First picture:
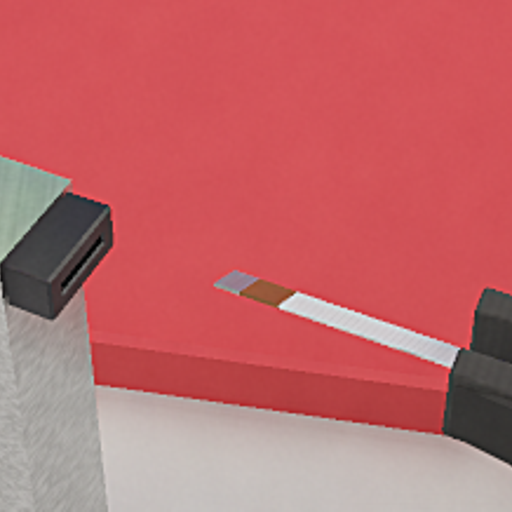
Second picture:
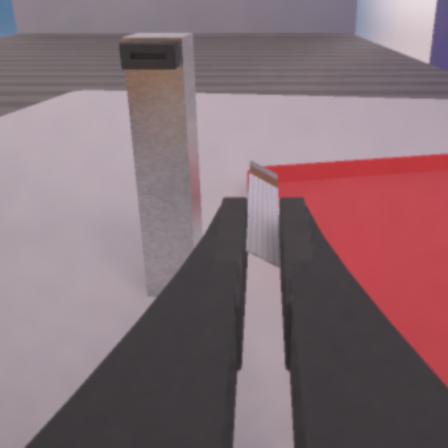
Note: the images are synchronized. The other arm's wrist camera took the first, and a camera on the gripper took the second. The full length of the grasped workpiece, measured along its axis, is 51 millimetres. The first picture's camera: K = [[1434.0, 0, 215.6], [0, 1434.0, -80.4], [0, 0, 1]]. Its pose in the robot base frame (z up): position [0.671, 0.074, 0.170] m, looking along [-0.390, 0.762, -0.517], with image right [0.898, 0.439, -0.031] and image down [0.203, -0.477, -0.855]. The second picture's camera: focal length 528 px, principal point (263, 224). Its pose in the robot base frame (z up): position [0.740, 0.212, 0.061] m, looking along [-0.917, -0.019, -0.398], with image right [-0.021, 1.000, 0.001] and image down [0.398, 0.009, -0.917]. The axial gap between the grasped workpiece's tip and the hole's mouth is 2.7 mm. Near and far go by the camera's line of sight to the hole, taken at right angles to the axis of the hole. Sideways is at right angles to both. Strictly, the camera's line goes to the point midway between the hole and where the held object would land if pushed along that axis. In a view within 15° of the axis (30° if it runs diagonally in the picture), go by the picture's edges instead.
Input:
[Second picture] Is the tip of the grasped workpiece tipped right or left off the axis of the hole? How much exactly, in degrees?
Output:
left, 2 degrees
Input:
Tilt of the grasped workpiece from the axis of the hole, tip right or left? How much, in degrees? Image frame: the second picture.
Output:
left, 2 degrees
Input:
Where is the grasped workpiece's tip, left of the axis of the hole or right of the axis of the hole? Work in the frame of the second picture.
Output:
right
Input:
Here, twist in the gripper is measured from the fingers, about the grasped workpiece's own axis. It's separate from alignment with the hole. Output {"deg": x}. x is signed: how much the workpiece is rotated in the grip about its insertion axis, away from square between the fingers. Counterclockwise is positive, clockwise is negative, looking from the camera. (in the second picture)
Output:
{"deg": -30}
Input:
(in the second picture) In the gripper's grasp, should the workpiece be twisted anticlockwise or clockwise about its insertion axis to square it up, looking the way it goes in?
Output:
Anticlockwise
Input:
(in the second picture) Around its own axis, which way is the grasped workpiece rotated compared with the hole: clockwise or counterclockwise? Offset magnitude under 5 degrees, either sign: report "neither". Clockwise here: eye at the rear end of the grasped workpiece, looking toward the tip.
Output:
clockwise
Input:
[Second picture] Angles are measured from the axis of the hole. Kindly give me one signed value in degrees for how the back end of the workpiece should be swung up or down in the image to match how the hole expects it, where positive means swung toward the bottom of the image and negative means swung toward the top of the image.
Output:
-2°
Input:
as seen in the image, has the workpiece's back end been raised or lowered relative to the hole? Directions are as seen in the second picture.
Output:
it's been lowered.
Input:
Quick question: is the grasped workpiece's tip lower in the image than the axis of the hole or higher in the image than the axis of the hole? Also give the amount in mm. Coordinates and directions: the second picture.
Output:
lower, 28.9 mm
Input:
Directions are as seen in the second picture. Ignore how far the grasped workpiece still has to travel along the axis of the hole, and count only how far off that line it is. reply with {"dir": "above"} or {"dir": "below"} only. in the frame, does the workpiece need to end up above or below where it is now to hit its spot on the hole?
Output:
{"dir": "above"}
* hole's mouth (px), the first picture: (83, 263)
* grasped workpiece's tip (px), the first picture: (224, 278)
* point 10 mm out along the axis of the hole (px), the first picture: (156, 289)
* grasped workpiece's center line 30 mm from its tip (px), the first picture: (421, 346)
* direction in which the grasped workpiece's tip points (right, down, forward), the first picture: [-0.91, -0.23, 0.35]
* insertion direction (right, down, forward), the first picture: [-0.89, -0.21, 0.40]
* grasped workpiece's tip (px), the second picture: (263, 168)
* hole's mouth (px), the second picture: (147, 56)
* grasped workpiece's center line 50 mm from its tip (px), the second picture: (263, 257)
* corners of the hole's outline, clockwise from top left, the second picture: (129, 53), (164, 53), (165, 59), (129, 59)
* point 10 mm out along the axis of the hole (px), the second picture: (137, 61)
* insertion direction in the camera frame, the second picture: [0.04, -0.40, 0.92]
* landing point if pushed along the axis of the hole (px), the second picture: (263, 165)
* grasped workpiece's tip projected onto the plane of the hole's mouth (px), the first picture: (207, 272)
